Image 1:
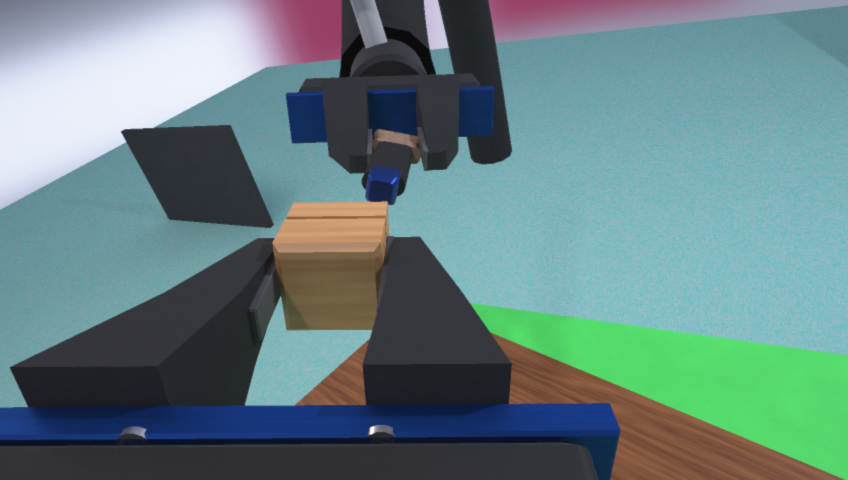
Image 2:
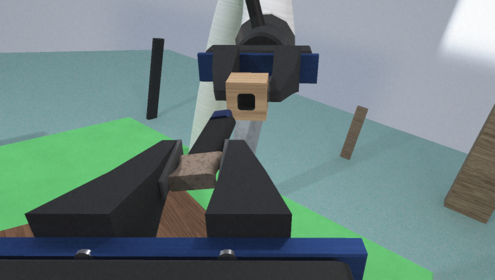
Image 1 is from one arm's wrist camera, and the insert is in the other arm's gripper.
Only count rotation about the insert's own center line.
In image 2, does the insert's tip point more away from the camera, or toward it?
Away

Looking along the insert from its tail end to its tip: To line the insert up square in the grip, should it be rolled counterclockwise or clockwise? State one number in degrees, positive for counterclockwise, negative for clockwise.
-11

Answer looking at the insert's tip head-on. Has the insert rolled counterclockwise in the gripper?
No

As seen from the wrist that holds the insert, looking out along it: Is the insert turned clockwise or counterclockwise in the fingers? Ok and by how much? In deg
Counterclockwise, 11 degrees

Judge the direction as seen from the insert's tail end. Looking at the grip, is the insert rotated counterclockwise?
Yes
